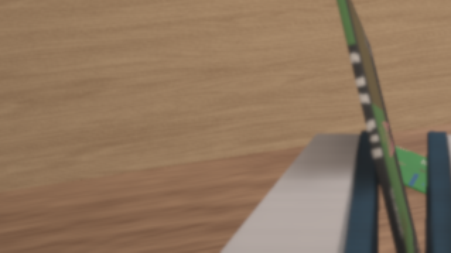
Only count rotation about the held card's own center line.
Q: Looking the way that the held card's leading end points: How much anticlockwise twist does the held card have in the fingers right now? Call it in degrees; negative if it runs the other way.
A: 16
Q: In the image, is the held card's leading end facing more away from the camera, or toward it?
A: away
